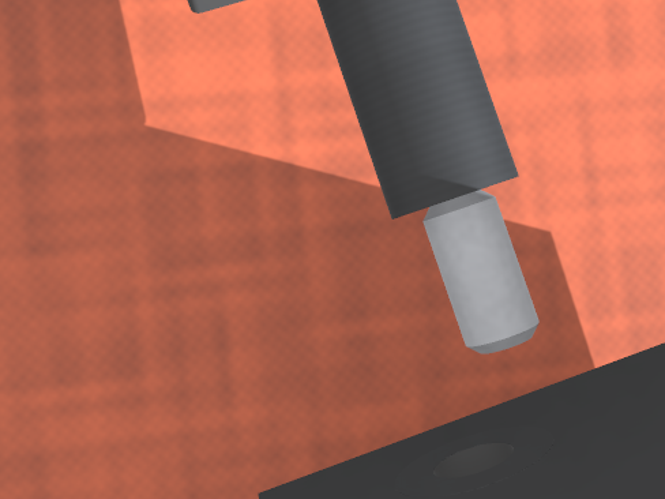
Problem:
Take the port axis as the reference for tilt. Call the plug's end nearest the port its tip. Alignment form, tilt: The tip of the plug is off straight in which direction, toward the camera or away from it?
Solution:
The tip is off straight by 3.9° toward the camera.
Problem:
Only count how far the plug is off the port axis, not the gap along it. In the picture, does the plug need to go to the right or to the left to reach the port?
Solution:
It needs to go to the left.
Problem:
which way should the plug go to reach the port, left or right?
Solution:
left
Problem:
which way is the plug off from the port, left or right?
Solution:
right
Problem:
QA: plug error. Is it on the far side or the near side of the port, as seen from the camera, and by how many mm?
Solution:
Far side, 2.0 mm
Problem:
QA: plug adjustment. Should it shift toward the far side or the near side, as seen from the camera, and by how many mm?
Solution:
Near side, 2.0 mm
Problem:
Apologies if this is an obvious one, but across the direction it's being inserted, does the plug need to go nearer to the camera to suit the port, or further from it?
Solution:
nearer
